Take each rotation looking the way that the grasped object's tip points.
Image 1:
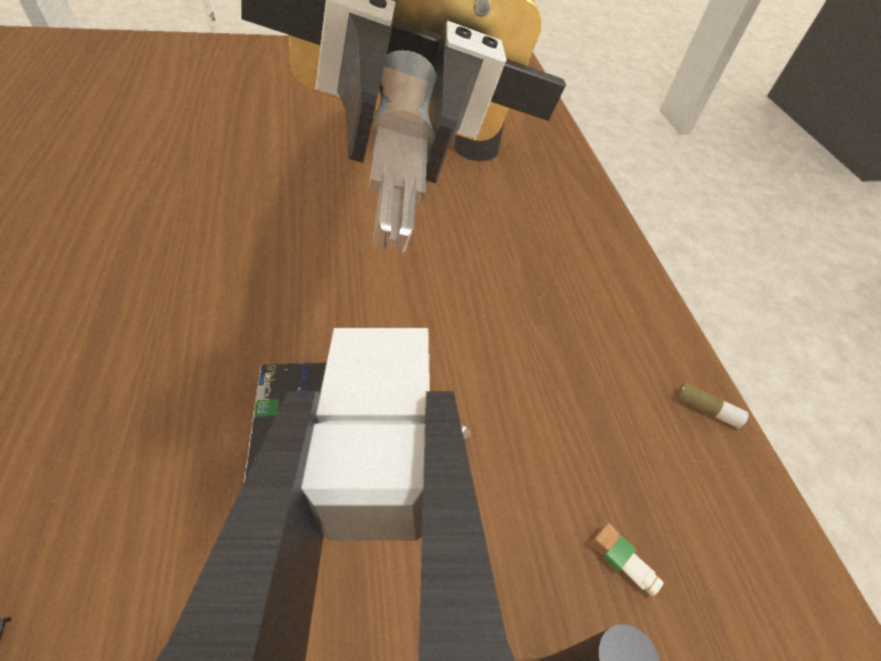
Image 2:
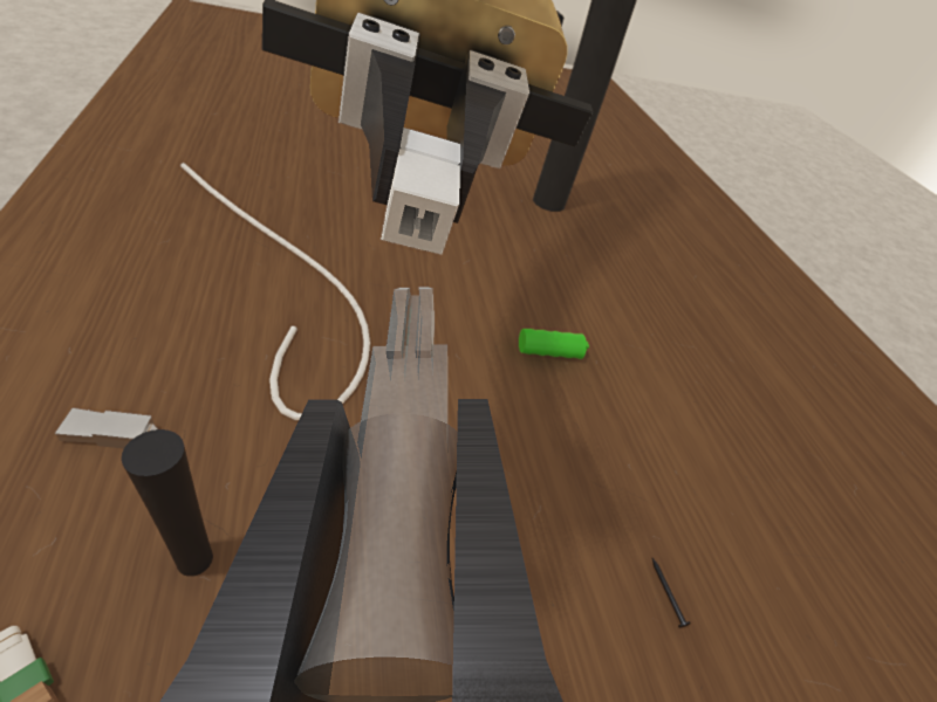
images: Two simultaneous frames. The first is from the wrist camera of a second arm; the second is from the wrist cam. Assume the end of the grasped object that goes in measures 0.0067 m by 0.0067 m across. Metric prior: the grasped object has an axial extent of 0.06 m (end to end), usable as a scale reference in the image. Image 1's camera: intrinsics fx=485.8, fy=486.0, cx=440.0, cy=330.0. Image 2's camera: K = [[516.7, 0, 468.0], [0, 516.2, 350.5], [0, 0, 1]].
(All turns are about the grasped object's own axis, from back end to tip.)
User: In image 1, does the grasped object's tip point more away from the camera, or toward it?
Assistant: toward

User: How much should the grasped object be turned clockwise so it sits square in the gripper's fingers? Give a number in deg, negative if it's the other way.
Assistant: 0
